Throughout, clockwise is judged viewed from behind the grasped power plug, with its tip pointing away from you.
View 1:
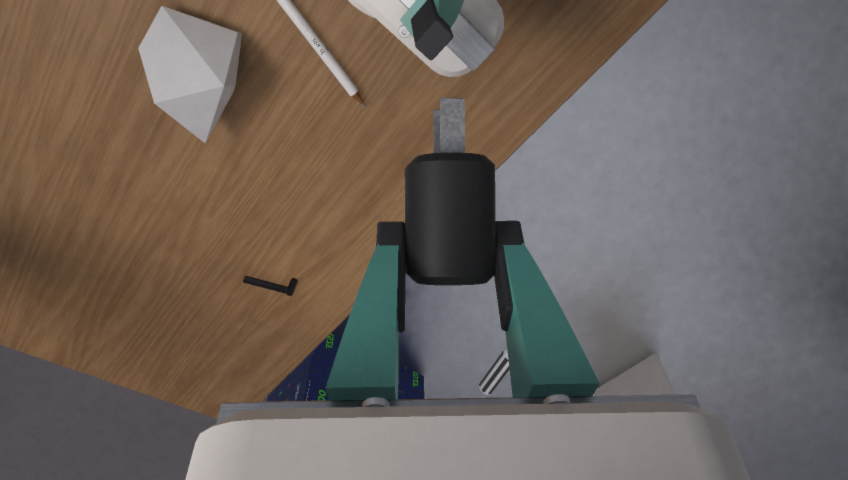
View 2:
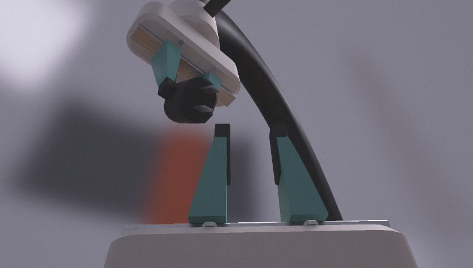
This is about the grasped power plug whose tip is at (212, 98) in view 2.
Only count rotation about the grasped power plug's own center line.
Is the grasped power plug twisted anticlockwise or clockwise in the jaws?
clockwise
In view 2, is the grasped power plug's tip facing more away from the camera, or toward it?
toward
